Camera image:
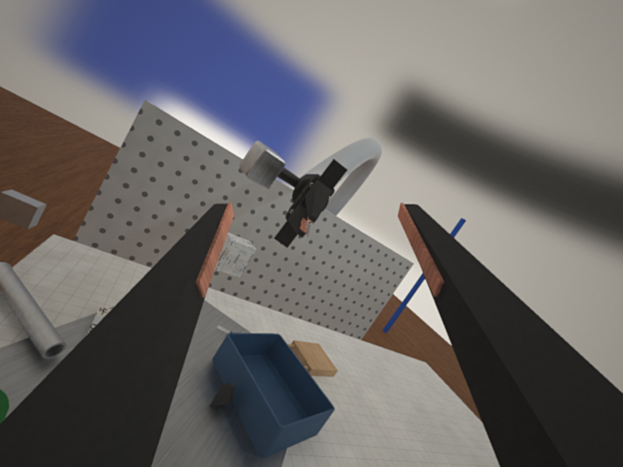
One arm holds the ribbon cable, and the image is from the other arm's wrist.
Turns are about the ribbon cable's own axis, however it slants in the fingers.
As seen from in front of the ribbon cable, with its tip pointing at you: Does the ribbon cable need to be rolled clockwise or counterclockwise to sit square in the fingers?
Clockwise
